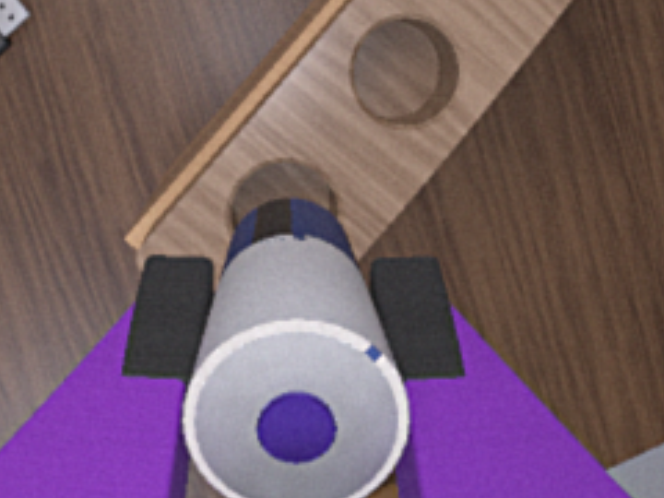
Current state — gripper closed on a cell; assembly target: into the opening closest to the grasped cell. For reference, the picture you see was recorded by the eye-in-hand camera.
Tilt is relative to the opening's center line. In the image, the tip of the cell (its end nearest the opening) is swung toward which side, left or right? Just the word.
right

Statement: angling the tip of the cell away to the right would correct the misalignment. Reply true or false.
false

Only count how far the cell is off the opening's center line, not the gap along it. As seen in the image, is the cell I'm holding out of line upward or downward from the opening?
downward

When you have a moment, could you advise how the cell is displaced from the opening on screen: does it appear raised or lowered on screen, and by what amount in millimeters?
Lowered, 2.1 mm
